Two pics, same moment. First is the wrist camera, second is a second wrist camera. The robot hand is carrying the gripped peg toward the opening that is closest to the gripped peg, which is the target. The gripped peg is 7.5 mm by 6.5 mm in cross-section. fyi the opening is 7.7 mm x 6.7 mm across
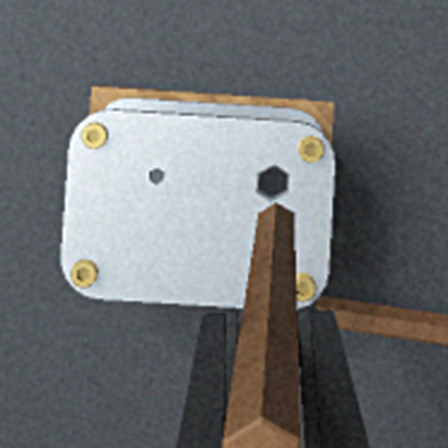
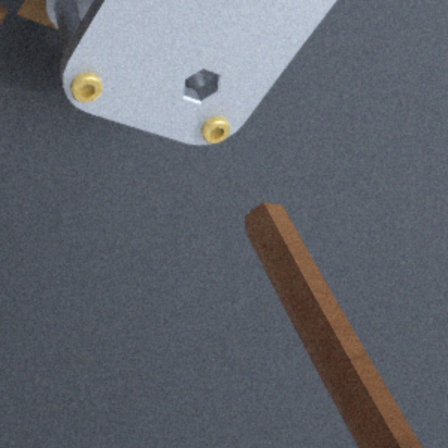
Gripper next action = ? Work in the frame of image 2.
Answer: Turn the gripped peg 5 degrees clockwise, as seen from its back end. Then guide it straight in.
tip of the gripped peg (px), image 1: [276, 223]
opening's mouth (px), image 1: [273, 183]
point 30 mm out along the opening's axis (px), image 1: [276, 215]
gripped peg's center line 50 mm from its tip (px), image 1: [270, 323]
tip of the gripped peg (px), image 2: [263, 217]
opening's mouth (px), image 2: [202, 86]
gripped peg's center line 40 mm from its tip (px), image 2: [371, 415]
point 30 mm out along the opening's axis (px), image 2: [251, 193]
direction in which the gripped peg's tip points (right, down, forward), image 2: [-0.47, -0.63, 0.62]
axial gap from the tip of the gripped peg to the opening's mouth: 35.8 mm
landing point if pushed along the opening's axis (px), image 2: [202, 86]
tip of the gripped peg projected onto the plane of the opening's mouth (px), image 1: [273, 183]
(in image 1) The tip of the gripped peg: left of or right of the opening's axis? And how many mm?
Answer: 0.0 mm
